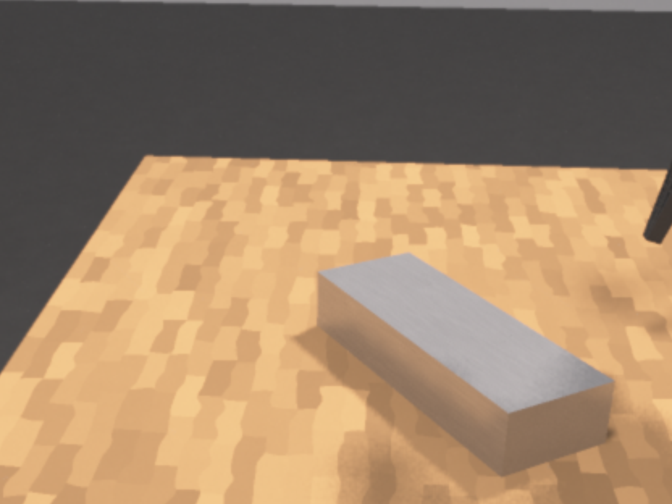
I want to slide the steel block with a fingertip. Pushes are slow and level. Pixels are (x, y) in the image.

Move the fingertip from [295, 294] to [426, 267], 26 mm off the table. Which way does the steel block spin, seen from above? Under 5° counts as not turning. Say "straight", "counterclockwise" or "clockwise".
clockwise

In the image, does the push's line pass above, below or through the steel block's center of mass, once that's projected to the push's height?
Above it

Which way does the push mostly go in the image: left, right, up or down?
right
